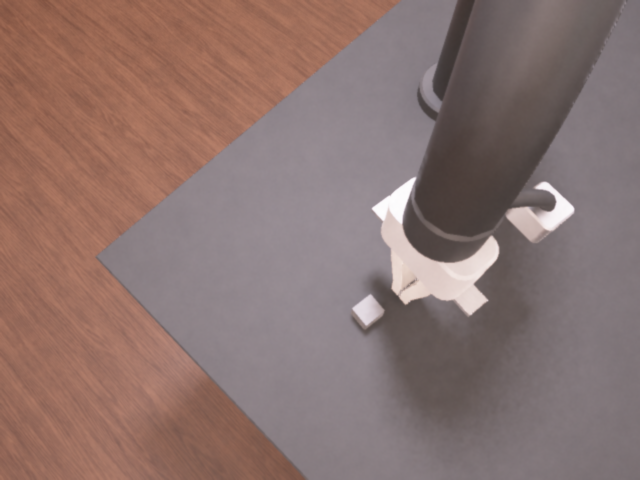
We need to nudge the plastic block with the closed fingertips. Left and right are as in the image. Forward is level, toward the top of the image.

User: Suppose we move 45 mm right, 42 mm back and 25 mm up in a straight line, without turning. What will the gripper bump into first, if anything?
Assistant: Nothing
